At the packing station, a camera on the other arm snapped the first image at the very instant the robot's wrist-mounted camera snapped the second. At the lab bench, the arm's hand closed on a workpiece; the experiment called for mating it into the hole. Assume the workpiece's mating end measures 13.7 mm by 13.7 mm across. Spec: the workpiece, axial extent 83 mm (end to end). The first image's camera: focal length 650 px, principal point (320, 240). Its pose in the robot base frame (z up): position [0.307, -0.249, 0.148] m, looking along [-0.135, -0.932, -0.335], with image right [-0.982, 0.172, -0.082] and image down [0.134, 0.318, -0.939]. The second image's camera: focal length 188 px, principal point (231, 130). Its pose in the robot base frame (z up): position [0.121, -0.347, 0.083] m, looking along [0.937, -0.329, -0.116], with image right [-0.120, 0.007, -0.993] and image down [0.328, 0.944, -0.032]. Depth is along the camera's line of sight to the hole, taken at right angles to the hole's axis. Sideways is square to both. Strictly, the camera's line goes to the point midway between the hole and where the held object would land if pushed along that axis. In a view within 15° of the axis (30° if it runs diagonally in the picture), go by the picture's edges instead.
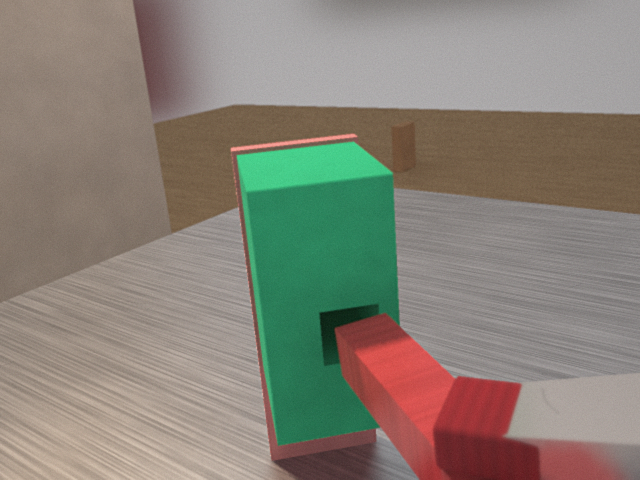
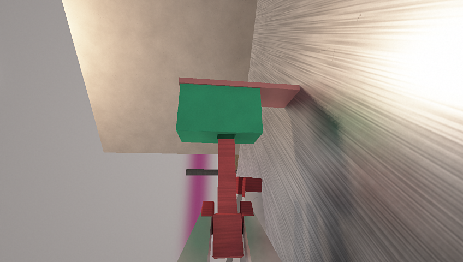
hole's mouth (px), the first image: (351, 335)
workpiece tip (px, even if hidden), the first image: (363, 343)
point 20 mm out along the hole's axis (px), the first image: (369, 374)
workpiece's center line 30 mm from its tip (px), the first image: (418, 405)
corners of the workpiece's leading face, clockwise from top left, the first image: (336, 328), (383, 314), (389, 358), (343, 373)
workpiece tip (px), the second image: (226, 142)
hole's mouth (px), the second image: (226, 136)
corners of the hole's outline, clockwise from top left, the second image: (217, 133), (235, 134), (233, 139), (216, 139)
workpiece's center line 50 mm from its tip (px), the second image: (226, 203)
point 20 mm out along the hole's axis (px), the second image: (226, 159)
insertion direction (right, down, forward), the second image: [-0.01, -0.94, 0.33]
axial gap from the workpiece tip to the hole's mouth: 5.5 mm
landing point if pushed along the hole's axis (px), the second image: (226, 136)
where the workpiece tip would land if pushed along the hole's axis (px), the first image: (358, 333)
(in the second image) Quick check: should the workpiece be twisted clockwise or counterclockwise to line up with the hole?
clockwise
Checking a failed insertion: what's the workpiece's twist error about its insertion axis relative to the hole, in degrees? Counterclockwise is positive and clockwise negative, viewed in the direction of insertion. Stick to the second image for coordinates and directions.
4.1°
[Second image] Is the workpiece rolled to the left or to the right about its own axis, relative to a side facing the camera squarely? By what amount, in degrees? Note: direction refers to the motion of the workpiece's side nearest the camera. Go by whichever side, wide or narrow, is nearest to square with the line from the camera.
Unclear from this view: probably between 9.0° left and 22.0° right. A closer look or another angle would help.
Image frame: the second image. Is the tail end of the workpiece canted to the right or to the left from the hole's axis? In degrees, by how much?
right, 0.8°
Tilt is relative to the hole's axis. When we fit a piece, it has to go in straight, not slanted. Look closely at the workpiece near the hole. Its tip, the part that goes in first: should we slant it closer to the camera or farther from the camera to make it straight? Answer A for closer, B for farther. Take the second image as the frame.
A
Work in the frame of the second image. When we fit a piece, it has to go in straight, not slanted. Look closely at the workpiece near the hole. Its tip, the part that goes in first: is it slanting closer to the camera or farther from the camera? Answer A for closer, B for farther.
B
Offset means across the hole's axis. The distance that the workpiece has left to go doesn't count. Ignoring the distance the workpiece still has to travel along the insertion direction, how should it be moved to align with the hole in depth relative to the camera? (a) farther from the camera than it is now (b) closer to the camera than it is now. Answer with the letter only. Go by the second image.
a
